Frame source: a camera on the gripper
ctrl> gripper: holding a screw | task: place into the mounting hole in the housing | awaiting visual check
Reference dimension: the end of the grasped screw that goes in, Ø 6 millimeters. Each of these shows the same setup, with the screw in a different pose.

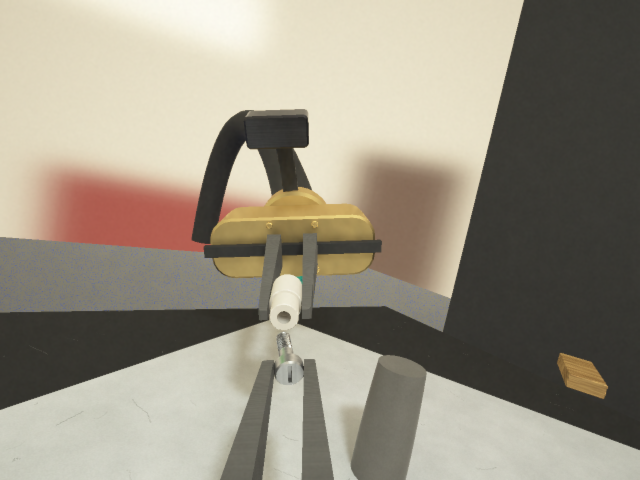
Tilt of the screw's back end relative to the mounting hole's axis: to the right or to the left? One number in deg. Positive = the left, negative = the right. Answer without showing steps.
-10
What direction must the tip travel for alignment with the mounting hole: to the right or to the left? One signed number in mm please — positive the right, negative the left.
-0.7
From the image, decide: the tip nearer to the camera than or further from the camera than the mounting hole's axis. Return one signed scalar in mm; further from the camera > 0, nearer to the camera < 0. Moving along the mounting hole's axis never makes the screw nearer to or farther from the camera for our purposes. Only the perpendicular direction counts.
2.6

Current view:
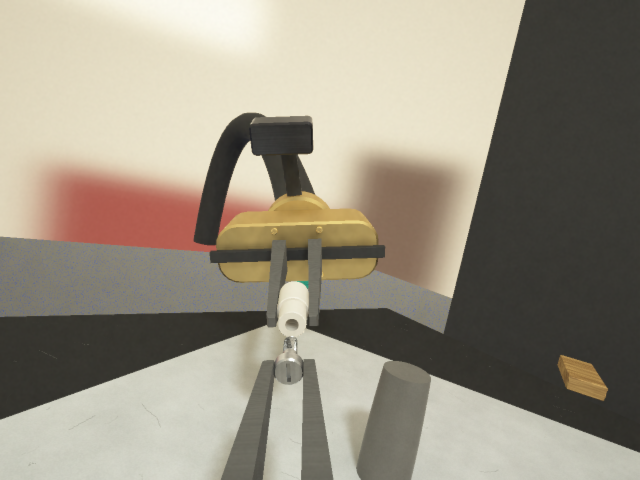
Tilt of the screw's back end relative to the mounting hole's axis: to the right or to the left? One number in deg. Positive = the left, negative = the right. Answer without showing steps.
0
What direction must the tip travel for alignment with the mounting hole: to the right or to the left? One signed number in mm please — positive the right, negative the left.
-0.1
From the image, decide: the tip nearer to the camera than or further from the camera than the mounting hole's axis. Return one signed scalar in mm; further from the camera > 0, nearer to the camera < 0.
-0.1

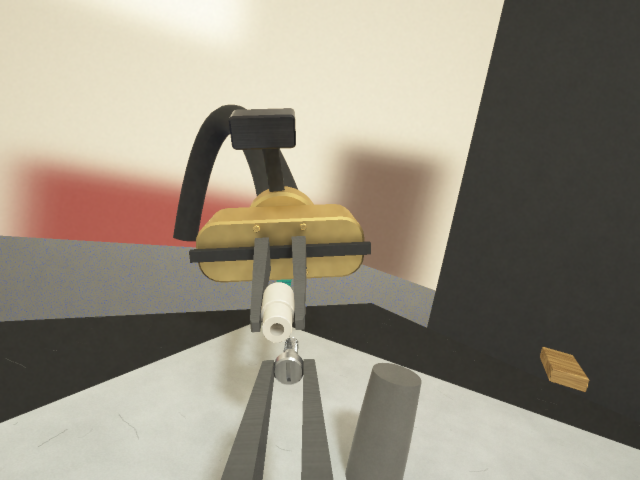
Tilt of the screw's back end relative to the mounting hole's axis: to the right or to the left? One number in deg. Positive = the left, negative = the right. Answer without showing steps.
4
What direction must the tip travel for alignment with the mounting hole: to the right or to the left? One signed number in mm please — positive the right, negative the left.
-6.5
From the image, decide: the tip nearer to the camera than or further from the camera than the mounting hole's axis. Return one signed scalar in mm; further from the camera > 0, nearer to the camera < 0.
2.6

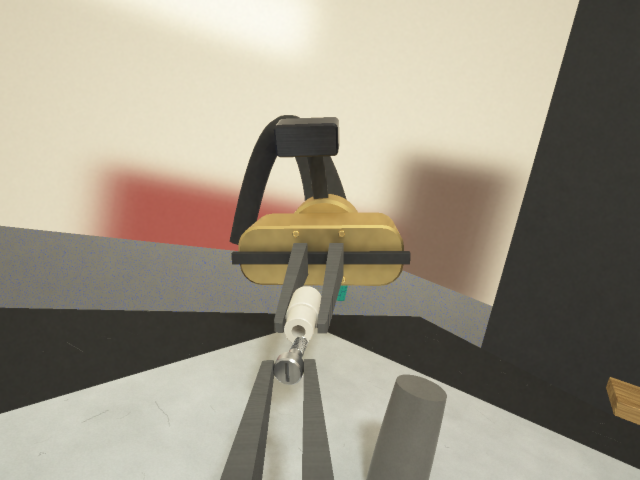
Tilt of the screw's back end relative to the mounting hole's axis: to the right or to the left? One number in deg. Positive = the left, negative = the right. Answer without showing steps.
6
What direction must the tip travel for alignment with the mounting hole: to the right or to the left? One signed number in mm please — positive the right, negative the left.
-2.3
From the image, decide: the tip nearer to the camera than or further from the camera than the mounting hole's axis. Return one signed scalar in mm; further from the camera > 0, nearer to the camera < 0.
-0.8

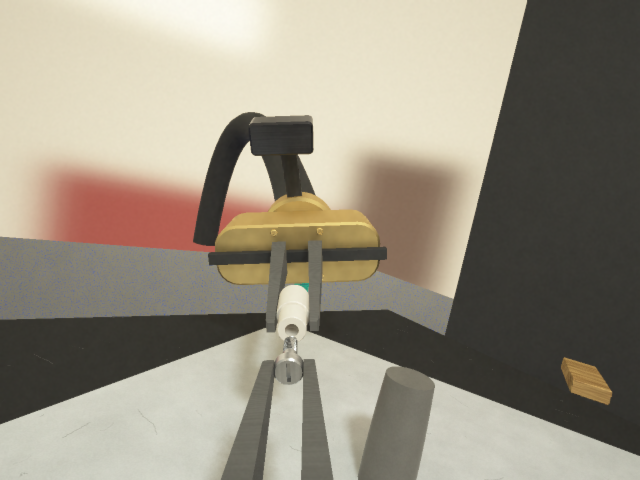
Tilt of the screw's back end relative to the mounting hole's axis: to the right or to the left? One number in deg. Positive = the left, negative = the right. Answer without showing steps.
0
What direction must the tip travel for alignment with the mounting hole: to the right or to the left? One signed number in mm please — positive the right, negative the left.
0.0
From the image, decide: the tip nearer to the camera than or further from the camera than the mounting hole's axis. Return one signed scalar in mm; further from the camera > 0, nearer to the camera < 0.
0.0

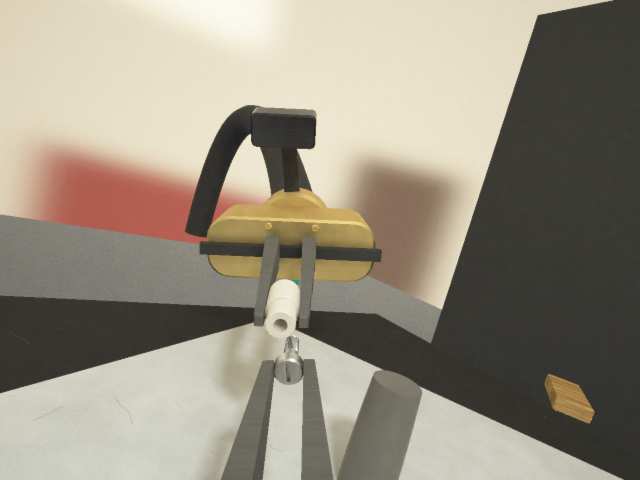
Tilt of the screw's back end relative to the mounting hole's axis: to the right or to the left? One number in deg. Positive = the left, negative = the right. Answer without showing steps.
2
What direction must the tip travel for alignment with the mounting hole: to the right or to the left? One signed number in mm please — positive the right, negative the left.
-5.9
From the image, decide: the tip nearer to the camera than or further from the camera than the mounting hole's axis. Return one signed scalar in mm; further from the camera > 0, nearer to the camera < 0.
3.9

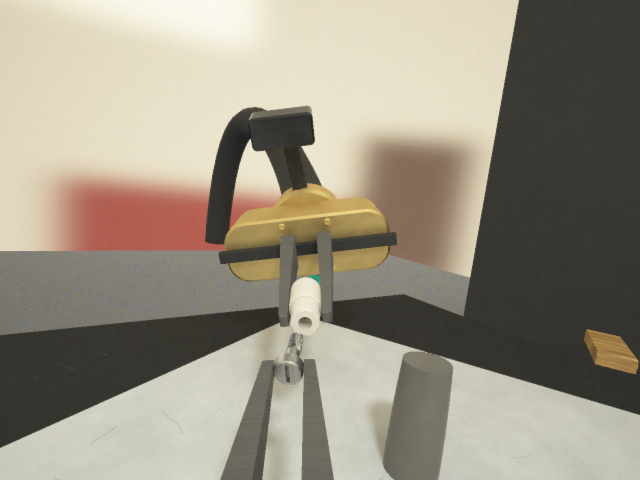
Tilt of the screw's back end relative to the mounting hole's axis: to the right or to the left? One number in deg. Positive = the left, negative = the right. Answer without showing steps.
7
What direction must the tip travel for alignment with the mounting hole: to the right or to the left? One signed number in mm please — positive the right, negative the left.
3.1
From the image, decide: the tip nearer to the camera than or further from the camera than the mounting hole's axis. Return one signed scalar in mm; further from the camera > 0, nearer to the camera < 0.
0.5

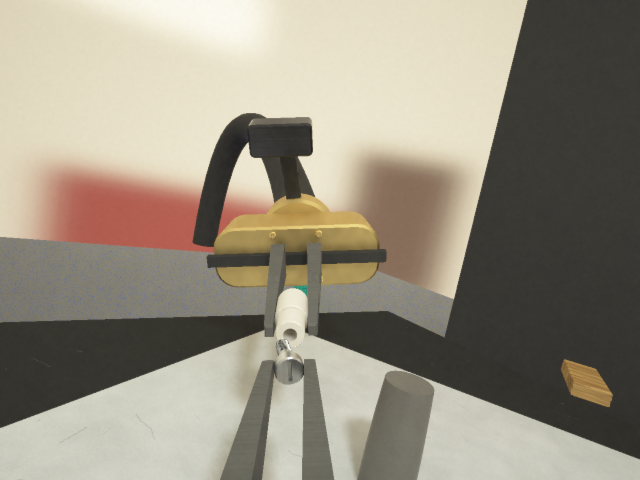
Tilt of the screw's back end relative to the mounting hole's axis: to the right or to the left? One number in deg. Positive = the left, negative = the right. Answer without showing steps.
-10
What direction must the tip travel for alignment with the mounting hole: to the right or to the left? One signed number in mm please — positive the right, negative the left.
3.0
